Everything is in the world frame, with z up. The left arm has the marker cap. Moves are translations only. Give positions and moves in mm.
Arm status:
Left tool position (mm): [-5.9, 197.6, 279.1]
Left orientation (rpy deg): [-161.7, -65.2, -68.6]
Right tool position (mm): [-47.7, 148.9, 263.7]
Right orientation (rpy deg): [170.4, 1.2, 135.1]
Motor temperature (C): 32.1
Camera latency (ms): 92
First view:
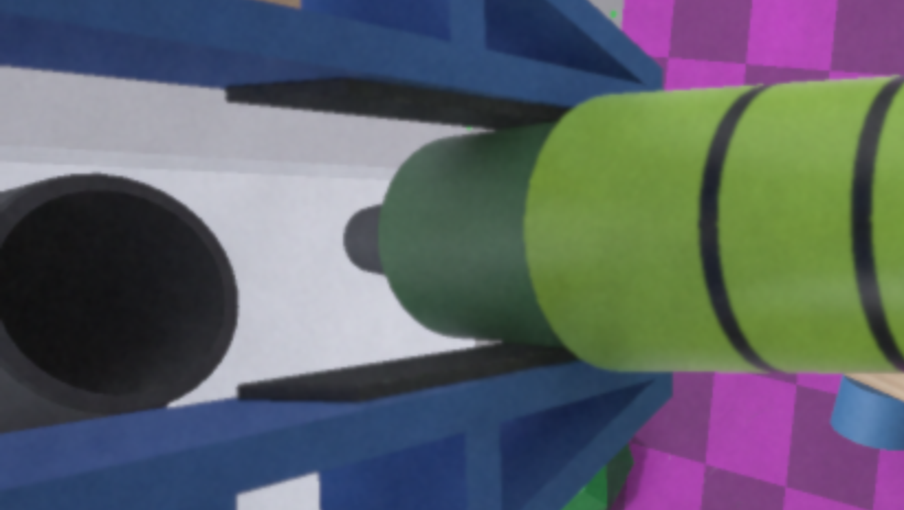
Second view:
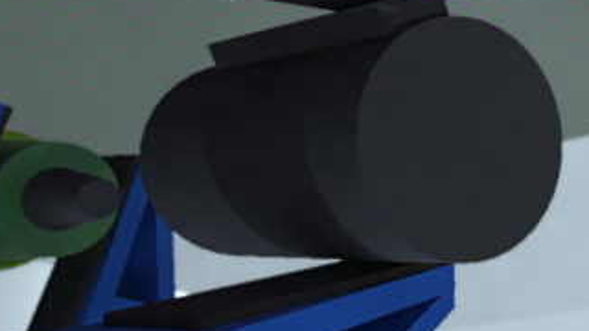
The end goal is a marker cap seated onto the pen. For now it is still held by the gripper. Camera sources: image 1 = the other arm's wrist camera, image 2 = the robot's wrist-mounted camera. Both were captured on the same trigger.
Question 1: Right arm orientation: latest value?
[170.4, 1.2, 135.1]

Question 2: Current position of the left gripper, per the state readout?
[-5.9, 197.6, 279.1]
